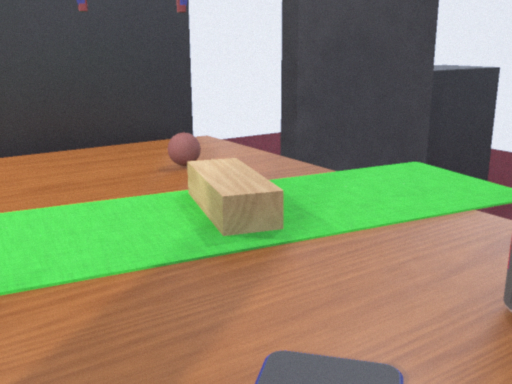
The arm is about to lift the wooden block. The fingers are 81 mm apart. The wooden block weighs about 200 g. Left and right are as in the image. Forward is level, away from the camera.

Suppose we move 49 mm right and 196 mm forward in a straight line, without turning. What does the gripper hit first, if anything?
Nothing
